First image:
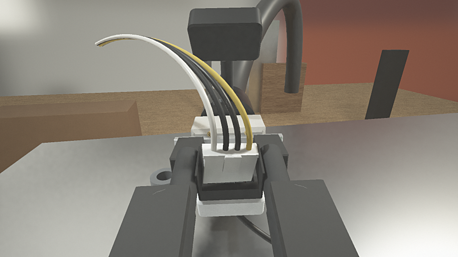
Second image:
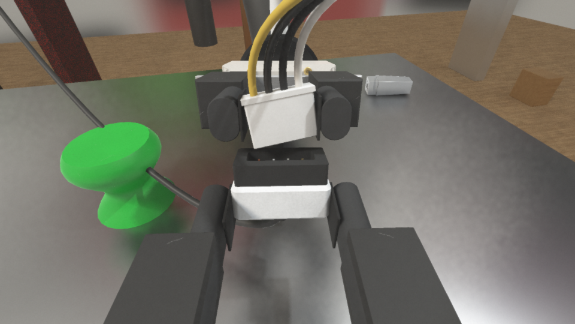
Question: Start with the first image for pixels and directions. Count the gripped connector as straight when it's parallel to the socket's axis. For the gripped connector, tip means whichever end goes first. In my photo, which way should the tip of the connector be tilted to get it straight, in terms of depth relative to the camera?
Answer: Away from the camera
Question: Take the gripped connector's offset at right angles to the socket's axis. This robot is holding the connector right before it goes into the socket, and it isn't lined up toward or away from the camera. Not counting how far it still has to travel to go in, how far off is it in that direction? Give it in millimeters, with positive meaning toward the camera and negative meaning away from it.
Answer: +4.6 mm
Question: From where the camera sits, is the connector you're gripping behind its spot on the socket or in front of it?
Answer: In front
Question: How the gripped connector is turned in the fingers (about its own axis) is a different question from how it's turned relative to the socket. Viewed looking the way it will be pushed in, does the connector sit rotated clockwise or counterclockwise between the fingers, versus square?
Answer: counterclockwise
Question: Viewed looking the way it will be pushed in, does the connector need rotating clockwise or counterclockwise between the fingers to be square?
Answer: clockwise
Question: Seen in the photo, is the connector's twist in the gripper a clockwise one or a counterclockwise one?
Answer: It's a counterclockwise twist.
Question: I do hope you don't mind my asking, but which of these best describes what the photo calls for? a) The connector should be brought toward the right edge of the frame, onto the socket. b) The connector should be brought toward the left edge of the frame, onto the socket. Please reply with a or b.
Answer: a
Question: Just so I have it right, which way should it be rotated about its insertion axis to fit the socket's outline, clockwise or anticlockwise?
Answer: Clockwise
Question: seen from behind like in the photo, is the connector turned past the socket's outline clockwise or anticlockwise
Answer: anticlockwise
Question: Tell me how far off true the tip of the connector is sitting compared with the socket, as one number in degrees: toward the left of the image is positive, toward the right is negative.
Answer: 9°
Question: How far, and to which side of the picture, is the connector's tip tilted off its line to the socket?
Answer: 9° to the left
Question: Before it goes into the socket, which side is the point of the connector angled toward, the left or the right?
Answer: It's angled toward the left.
